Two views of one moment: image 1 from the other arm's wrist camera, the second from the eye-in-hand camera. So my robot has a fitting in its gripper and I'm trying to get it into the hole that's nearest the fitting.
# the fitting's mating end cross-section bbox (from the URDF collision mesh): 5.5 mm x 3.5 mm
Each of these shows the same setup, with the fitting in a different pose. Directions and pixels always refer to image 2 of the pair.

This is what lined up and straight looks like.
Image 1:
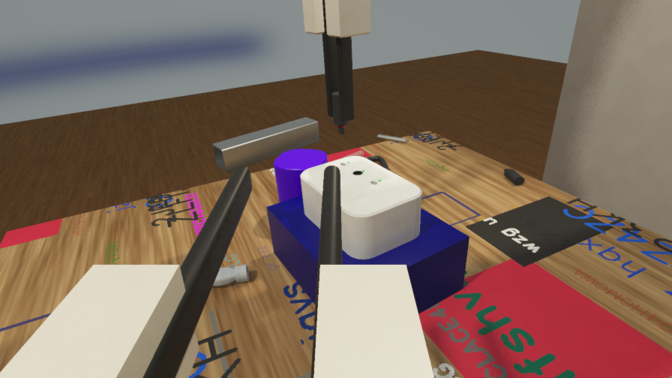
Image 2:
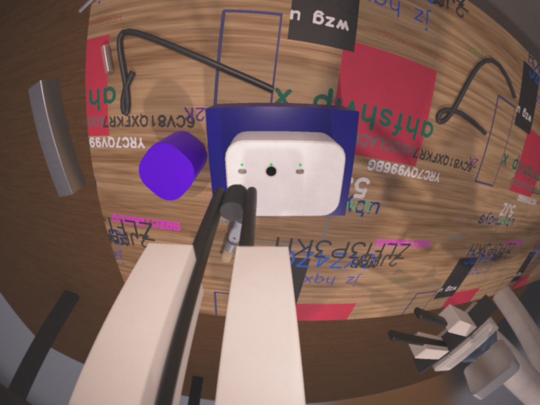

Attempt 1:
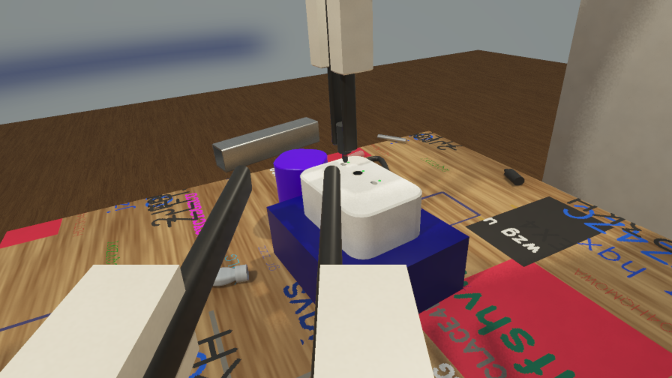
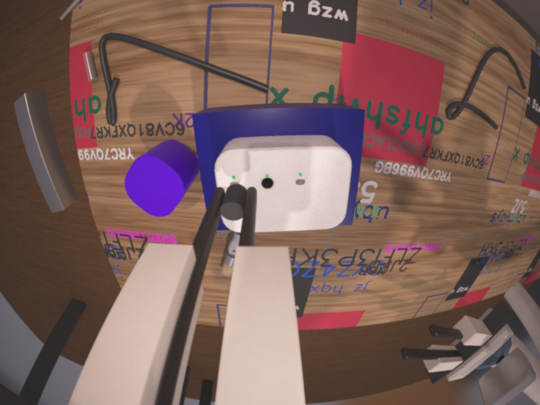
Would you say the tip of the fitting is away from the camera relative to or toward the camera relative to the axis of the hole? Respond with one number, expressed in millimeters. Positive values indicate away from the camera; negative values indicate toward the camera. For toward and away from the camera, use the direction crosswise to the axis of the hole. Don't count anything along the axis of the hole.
-1.0

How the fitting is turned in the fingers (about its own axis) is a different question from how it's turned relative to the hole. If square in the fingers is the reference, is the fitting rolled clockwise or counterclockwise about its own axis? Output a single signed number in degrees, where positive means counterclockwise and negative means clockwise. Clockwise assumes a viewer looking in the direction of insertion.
-11

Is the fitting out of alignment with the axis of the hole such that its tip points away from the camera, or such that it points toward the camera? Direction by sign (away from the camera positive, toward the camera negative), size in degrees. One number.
0

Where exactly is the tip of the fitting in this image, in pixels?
(238, 186)

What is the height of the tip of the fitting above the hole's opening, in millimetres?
2.9

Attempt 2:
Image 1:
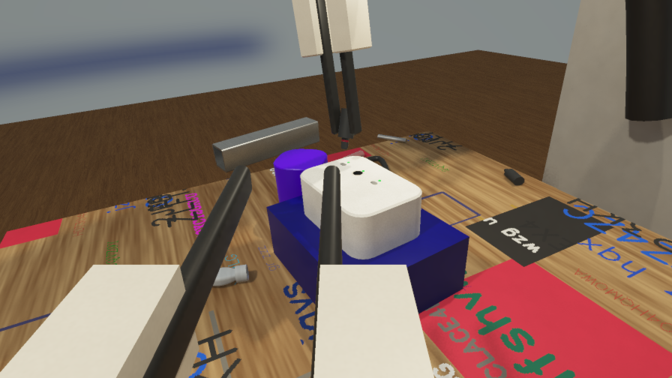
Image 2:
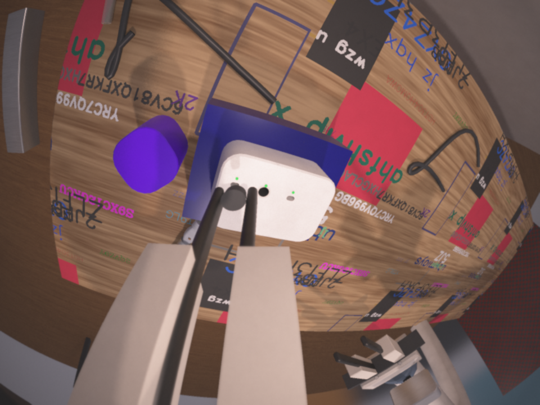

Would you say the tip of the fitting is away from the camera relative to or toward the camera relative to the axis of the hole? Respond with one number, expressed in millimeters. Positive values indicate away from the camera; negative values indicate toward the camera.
-1.3

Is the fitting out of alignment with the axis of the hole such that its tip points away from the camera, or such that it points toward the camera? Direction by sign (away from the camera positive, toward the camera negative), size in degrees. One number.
21

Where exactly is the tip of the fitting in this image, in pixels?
(236, 192)

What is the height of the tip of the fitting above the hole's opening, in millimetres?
11.7
